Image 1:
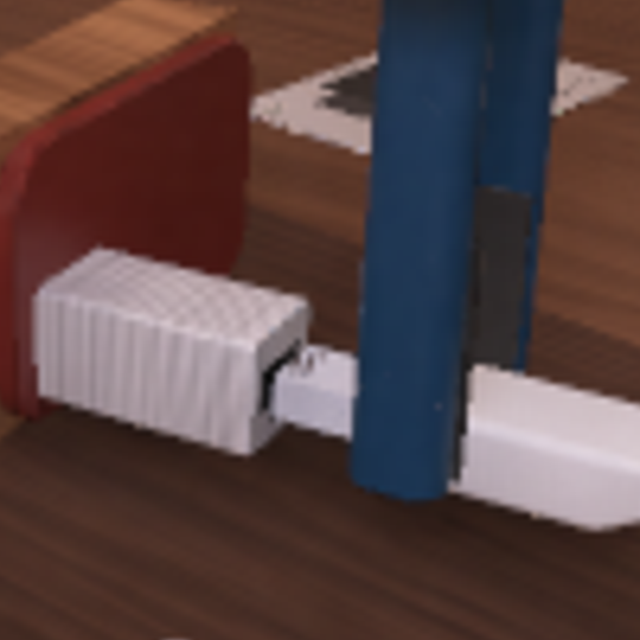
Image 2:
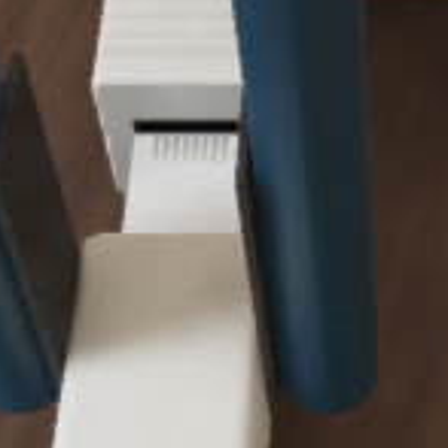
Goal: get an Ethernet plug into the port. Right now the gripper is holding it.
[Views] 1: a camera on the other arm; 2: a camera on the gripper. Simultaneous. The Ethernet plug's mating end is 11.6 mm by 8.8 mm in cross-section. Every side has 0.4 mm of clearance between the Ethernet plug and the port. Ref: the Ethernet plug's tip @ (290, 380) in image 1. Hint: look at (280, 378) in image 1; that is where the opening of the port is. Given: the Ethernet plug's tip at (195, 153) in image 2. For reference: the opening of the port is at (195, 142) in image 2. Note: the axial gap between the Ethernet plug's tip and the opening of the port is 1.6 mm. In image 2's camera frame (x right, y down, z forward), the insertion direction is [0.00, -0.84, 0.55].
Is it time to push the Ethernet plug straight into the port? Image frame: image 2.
Yes. It's lined up and straight, so slide it straight in.
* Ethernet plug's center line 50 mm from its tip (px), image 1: (615, 466)
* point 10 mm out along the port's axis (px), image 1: (342, 394)
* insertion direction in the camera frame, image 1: [-0.90, -0.21, 0.38]
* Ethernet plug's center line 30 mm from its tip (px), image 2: (170, 395)
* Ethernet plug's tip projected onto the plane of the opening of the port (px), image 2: (197, 142)
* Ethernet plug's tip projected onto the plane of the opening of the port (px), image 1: (280, 377)
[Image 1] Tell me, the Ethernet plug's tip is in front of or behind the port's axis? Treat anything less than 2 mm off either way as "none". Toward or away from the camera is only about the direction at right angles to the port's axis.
none
